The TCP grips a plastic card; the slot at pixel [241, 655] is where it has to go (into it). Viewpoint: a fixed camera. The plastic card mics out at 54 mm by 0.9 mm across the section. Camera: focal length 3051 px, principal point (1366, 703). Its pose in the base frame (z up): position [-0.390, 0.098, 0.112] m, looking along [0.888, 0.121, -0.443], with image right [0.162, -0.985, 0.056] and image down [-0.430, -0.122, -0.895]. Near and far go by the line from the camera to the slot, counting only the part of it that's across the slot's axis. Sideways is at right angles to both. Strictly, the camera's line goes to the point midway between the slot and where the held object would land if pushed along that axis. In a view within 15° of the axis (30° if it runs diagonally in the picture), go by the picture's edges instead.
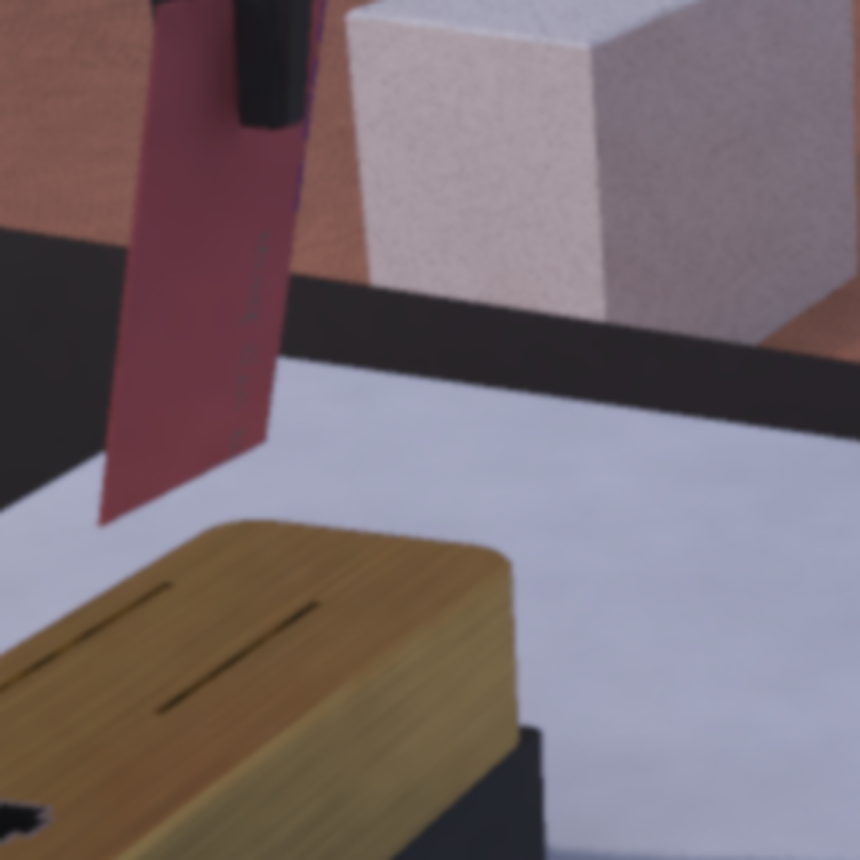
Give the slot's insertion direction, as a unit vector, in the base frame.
[-0.08, 0.00, -1.00]
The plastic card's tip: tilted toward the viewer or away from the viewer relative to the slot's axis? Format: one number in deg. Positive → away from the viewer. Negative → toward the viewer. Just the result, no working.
4
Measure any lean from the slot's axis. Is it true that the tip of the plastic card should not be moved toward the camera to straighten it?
No
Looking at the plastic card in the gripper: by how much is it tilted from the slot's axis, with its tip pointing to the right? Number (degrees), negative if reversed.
-10
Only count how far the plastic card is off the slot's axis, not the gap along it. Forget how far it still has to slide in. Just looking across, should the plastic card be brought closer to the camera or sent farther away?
closer
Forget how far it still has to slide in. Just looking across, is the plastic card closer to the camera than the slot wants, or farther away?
farther away
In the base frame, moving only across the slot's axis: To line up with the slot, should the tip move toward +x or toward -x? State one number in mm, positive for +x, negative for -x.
-9.1
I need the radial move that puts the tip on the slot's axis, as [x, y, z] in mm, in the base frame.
[-9.1, -13.0, 0.7]
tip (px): (185, 483)
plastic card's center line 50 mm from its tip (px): (221, 201)
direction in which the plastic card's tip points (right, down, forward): [-0.26, 0.90, 0.36]
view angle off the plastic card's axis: 68 degrees
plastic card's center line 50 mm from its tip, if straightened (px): (162, 191)
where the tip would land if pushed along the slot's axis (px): (197, 627)
